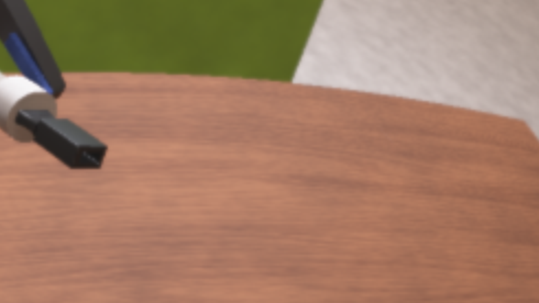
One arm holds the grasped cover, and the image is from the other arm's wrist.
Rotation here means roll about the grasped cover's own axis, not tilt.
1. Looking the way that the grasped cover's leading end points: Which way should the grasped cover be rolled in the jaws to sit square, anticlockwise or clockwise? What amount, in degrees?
19 deg clockwise

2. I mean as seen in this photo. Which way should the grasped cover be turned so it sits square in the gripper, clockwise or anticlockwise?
Anticlockwise

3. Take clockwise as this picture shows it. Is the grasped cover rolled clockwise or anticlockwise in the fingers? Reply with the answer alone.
Clockwise

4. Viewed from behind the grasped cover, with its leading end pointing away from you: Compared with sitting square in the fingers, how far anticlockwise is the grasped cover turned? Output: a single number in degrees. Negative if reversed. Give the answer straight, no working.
19
